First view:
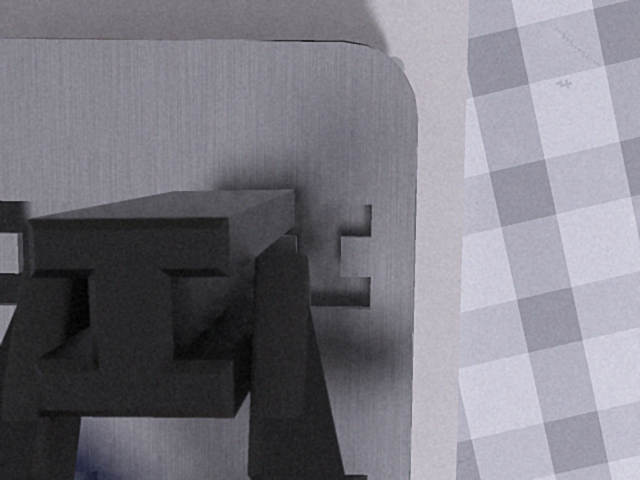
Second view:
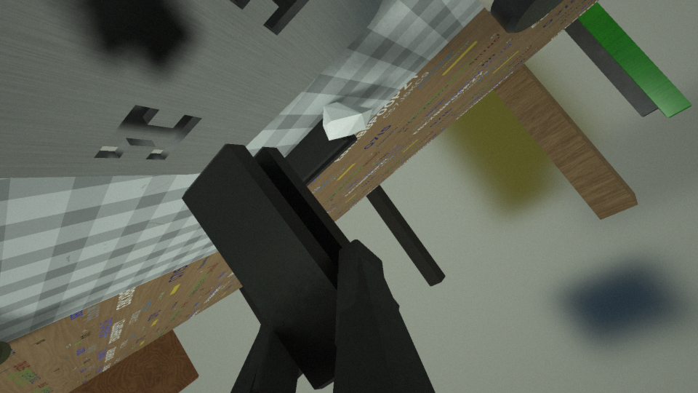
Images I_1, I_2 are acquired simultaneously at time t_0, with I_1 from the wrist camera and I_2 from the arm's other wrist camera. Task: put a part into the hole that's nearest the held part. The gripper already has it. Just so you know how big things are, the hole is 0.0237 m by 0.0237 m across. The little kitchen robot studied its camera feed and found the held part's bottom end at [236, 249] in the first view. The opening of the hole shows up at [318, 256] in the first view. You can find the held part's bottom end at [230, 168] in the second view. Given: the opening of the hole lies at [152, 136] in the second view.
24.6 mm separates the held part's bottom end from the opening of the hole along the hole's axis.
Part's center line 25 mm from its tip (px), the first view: [208, 268]
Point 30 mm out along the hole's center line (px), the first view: [315, 277]
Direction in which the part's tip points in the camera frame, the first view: [0.07, -0.10, 0.99]
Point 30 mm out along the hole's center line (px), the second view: [198, 211]
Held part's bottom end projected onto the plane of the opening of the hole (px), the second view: [190, 107]
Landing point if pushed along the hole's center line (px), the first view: [249, 236]

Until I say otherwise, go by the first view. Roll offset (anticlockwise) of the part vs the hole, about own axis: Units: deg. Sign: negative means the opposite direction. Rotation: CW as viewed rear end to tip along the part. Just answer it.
1.5

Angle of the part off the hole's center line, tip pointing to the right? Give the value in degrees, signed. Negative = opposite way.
3.7

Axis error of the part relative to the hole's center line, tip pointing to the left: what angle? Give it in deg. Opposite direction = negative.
-3.7

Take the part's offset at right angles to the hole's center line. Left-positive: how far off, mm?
15 mm

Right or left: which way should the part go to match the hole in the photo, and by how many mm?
Right, 15 mm

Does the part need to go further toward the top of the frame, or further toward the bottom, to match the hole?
Further toward the bottom

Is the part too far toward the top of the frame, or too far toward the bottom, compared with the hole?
Too far toward the top

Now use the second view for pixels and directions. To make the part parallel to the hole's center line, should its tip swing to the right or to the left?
Right
